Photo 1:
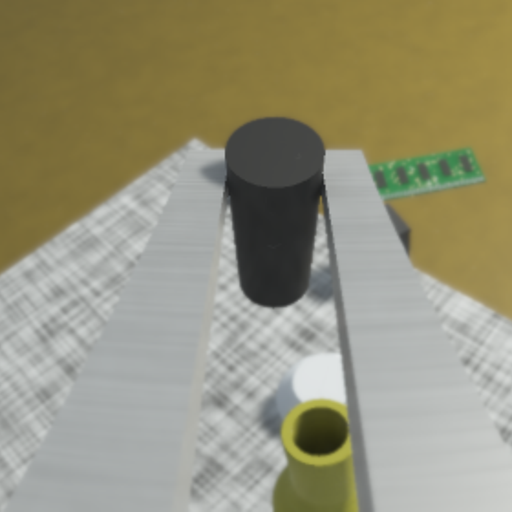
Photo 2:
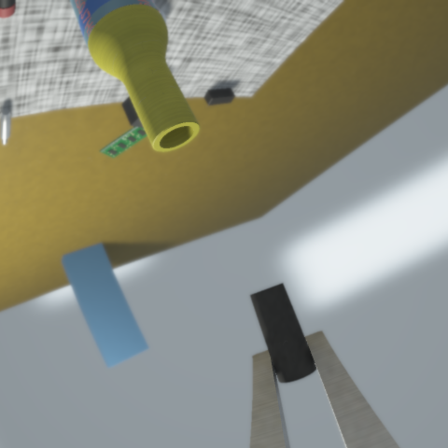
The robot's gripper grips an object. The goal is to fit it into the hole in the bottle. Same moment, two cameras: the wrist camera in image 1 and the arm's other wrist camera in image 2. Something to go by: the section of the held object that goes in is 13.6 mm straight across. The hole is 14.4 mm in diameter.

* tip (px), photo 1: (274, 279)
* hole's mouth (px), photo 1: (319, 431)
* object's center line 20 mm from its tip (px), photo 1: (274, 207)
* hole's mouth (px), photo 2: (176, 137)
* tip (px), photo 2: (266, 288)
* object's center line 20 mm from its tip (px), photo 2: (285, 341)
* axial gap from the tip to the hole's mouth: 65.5 mm
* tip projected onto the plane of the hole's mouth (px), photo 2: (187, 133)
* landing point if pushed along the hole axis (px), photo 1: (302, 426)
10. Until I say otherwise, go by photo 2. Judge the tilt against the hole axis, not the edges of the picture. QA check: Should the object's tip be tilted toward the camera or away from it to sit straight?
The tip should be tilted 2° toward the camera.
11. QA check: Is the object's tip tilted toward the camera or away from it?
The tip is tilted 2° away from the camera.
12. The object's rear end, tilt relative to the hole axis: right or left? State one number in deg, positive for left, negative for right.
6
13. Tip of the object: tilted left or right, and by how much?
Right by 6°
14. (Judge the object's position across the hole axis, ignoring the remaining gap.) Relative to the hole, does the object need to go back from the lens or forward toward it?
Forward toward the lens, 1.3 mm.
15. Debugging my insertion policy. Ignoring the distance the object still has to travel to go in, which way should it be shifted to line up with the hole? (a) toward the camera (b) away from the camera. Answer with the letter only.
a
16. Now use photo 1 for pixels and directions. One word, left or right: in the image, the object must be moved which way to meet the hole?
right
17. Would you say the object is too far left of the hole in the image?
Yes
